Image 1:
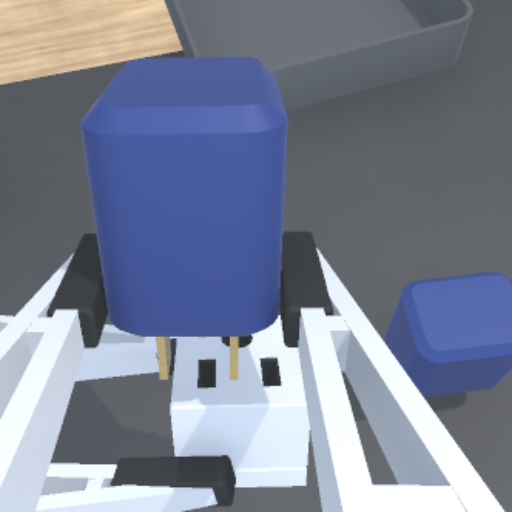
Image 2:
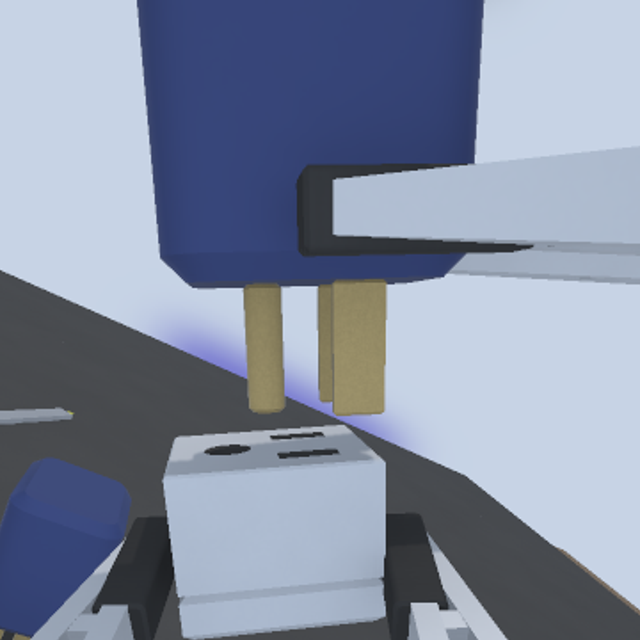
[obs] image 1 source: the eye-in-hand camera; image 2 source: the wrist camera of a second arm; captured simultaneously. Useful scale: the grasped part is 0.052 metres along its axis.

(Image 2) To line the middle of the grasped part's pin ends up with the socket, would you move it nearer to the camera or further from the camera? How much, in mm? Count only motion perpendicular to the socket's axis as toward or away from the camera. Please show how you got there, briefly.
Image 2: tip at [311, 409], socket at [267, 446]
Image 1: tip at [201, 350], socket at [237, 355]
Let g be the gap along the axis, d the offset away from image 2's camera, and s the offset to the right in image 2
s ≈ 6.4 mm
In image 2 it looks 4.6 mm out along the axis: 0.98 g + 0.21 d - 0.01 s = 4.6
In image 1 it looks -7.1 mm across the axis (right is positive): 1.0 d - 0.08 s = -7.1
Solving: g = 6.2 mm, d = -6.6 mm
Final answer: further, 6.6 mm

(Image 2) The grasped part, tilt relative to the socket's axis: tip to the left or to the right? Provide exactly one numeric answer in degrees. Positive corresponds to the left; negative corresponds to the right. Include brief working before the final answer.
Tip at [311, 409]
30 mm back along its center line: [306, 151]
If it were straight, that would be at [300, 151]
The difference has a component of 6.2 px to the right
At about 8.52 px/mm, that's 6.2 / 8.52 = 0.7 mm
Its rear end leans asin(0.7 / 30) = 1° that way, so its tip points to the left
Final answer: 1

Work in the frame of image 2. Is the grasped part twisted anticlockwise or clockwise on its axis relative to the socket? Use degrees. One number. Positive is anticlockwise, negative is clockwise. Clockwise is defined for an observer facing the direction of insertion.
-1

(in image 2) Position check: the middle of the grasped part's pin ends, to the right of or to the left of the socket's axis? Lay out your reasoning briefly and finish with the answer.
Tip at [311, 409], socket at [267, 446]
Gap along the axis ≈ 6.2 mm
Pushed straight in, it lands at [313, 454]
Its miss has a component of 44.9 px to the right
Scale that way ≈ 7.06 px/mm
Offset = 44.9 / 7.06 = 6.4 mm
Final answer: right
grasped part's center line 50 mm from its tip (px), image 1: [189, 92]
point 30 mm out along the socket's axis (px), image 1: [235, 227]
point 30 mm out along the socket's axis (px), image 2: [252, 219]
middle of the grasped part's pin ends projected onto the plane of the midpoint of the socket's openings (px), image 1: [202, 375]

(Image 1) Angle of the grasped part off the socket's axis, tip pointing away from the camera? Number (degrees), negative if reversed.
1

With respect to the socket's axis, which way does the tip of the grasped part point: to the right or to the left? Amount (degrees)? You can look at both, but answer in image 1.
left, 1°

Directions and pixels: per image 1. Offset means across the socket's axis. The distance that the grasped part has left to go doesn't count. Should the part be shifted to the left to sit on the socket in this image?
No

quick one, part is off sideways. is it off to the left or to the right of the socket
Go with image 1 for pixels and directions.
to the left
